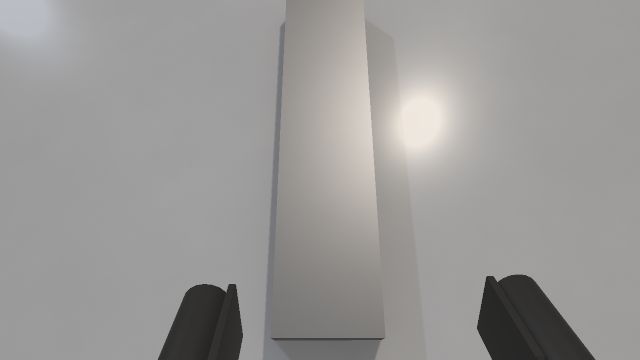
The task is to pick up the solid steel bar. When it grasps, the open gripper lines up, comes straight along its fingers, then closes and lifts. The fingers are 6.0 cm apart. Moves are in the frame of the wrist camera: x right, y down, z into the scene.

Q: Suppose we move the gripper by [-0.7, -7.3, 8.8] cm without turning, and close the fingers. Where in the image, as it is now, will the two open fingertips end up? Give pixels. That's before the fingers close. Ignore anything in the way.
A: [262, 93] and [392, 89]

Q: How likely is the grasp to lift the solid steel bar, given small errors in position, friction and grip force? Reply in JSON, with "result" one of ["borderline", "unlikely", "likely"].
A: {"result": "unlikely"}

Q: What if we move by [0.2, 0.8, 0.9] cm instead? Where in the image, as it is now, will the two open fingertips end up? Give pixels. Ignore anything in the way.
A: [252, 329] and [473, 322]

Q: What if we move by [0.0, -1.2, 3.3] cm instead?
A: [260, 240] and [442, 235]
